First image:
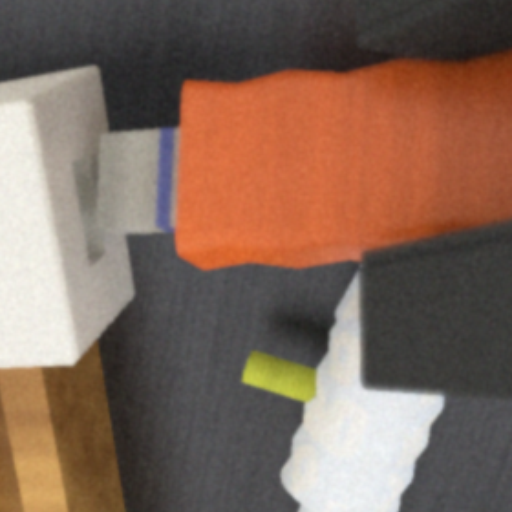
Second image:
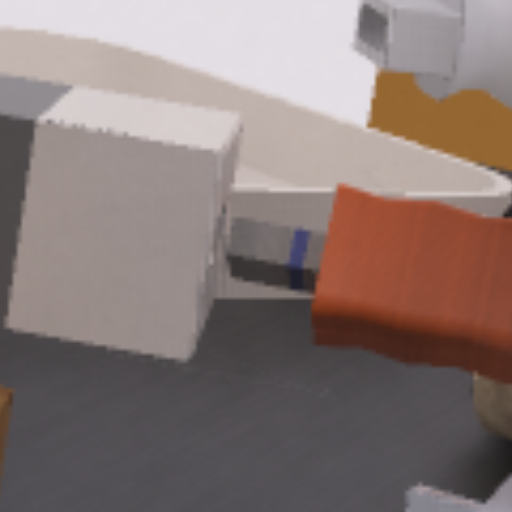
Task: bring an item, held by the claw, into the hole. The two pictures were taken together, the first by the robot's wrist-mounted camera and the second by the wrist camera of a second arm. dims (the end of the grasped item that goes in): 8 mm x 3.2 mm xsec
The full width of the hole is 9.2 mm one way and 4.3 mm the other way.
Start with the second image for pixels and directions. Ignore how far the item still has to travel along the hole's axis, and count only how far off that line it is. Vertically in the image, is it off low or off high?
Low

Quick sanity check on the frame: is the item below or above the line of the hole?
Below

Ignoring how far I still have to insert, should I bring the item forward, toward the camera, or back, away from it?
I should bring it forward.

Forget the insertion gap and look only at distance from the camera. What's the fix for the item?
Move it toward the camera.

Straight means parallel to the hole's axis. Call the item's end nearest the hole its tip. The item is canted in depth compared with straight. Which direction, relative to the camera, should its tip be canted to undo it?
Toward the camera
